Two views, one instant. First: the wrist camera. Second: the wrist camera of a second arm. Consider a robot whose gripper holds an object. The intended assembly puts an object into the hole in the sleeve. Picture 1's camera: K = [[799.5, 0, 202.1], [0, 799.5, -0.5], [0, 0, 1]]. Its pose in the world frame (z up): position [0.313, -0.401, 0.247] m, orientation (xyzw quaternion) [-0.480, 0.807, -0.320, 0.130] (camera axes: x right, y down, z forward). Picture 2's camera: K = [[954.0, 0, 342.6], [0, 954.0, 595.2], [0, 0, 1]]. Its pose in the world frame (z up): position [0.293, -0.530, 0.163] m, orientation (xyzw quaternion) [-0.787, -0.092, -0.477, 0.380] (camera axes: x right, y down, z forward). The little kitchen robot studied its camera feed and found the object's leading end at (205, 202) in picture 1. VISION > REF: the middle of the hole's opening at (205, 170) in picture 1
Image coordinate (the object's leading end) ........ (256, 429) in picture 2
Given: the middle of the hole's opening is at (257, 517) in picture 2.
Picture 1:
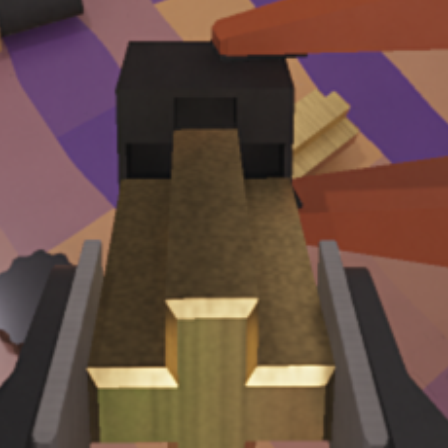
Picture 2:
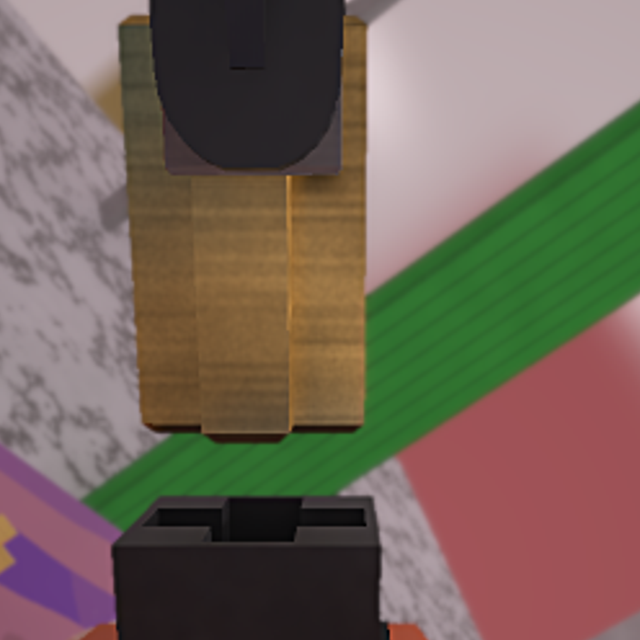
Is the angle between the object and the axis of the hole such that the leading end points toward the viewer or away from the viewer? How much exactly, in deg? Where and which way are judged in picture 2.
away, 1 degree
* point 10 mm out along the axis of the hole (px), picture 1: (205, 202)
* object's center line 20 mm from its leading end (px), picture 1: (207, 283)
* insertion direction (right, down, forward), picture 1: [0.00, -0.27, 0.96]
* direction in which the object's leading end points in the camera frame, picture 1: [-0.01, -0.26, 0.96]
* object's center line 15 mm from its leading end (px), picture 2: (253, 294)
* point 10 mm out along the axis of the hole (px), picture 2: (255, 432)
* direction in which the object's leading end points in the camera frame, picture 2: [0.00, 0.95, 0.30]
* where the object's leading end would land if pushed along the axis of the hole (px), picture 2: (258, 517)
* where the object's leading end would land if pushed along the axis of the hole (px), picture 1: (205, 170)
